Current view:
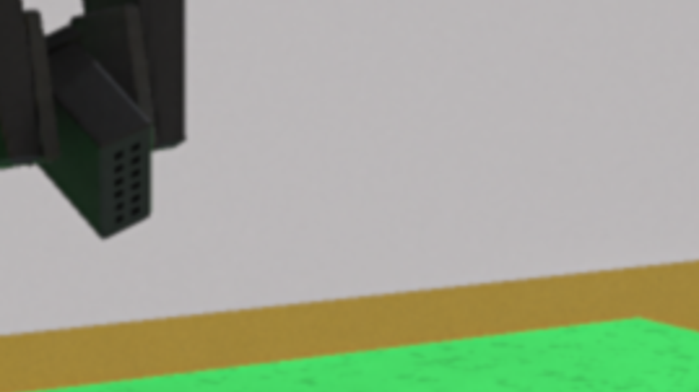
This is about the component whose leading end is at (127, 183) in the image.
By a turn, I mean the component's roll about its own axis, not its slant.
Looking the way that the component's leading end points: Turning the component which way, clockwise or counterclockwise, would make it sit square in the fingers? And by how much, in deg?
Counterclockwise, 26 degrees

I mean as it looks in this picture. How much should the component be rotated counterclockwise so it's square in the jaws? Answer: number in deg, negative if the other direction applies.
-26

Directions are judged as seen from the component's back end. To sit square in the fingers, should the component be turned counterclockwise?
Yes
